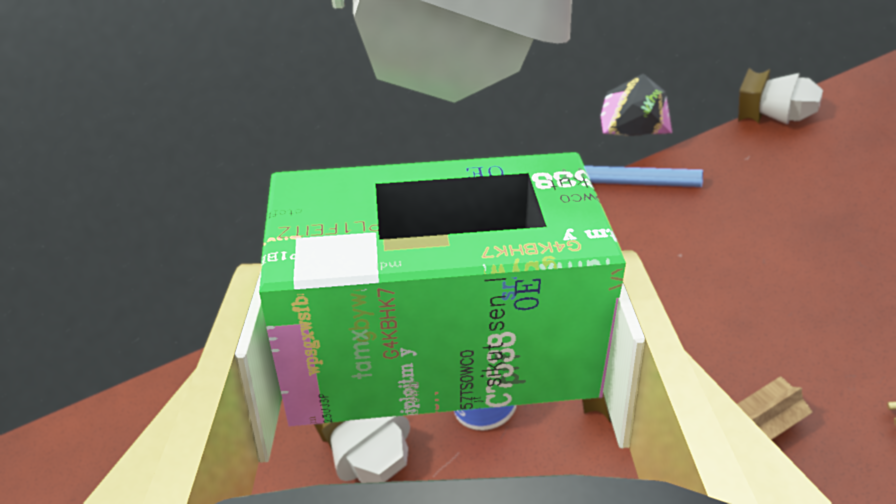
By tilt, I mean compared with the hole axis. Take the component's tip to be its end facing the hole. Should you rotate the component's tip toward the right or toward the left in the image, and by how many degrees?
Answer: Toward the right, 21°
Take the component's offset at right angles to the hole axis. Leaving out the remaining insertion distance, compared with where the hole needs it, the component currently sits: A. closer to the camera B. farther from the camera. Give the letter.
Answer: B
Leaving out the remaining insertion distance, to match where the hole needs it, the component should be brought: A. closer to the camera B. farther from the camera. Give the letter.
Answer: A
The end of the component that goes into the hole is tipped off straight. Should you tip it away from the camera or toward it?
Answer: away
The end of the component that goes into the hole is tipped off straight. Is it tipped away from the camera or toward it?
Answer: toward
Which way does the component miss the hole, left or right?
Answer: left
